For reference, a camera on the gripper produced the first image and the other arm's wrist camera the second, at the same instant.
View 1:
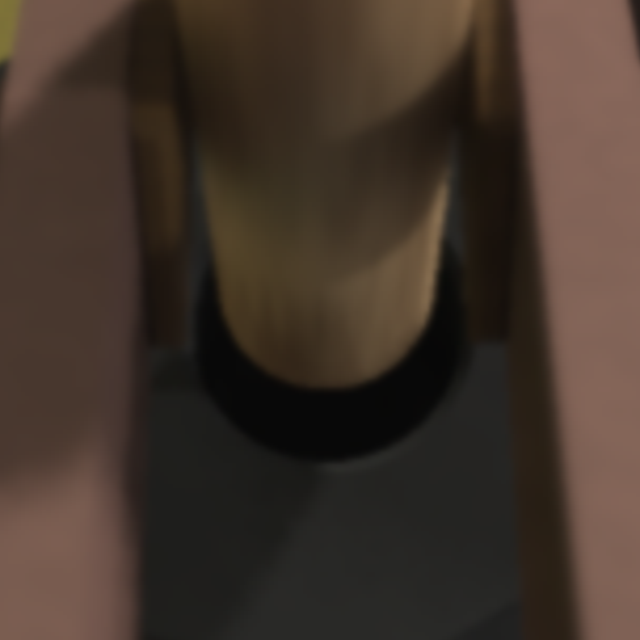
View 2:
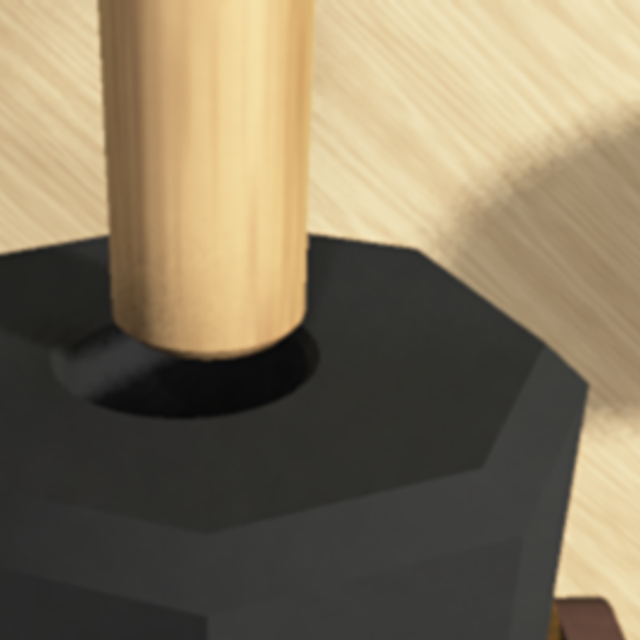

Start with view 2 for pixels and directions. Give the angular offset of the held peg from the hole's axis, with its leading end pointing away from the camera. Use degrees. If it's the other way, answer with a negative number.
0
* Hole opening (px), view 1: [326, 323]
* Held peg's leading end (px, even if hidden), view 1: [326, 287]
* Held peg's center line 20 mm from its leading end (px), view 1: [324, 132]
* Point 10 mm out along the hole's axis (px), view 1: [325, 257]
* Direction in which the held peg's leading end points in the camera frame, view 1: [0.00, 0.39, 0.92]
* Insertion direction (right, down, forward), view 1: [0.01, 0.39, 0.92]
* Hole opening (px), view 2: [185, 353]
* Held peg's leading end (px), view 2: [208, 321]
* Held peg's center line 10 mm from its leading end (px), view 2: [206, 90]
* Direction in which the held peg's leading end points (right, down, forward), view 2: [0.02, 0.79, 0.61]
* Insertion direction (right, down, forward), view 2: [0.02, 0.79, 0.61]
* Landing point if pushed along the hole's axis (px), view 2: [208, 354]
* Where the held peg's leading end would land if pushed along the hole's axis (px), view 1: [326, 297]
